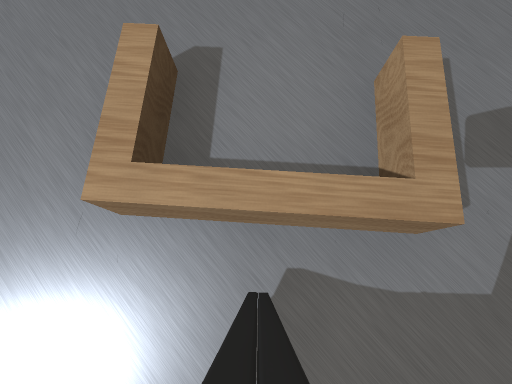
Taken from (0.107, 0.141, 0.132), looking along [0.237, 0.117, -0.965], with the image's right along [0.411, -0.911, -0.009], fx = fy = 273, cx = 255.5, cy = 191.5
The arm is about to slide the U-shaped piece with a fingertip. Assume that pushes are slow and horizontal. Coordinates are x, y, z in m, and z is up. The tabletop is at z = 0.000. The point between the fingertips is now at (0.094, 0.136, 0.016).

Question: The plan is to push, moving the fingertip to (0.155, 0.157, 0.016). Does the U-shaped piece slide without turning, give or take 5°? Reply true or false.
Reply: true

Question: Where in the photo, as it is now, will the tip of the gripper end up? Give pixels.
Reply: (270, 152)

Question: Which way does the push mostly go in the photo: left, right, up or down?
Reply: up

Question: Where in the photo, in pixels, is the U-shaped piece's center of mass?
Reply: (271, 156)

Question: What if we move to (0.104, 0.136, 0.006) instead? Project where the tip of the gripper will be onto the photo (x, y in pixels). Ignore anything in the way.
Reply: (266, 277)

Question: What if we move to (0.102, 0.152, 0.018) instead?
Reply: (230, 265)
